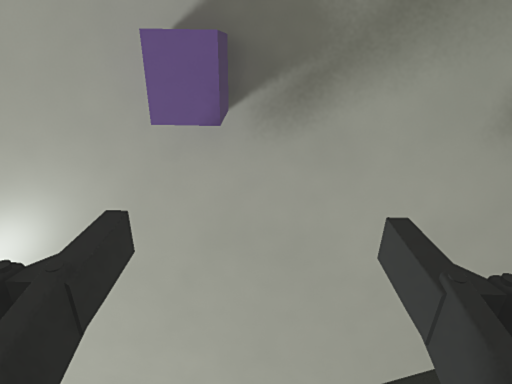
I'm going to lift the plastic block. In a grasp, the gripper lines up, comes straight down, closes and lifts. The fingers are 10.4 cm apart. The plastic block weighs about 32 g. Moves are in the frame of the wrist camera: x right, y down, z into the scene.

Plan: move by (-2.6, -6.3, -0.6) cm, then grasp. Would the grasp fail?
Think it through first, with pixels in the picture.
Open fingertips: (59, 75) and (321, 82)
Their height above the table: 3.1 cm
Way in: clear.
The fingers overlap it by 0.5 cm from their tips.
Width at the pads: 2.7 cm
Once gripped, the pads press on it head-on.
Weight: about 32 g
Center of mass: (191, 76), 0.0 cm horizontally from the middle of where it's gripped
The pads can hold that.
Answer: No.

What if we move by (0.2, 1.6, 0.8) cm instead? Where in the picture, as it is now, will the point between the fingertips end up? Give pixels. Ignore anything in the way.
(261, 269)
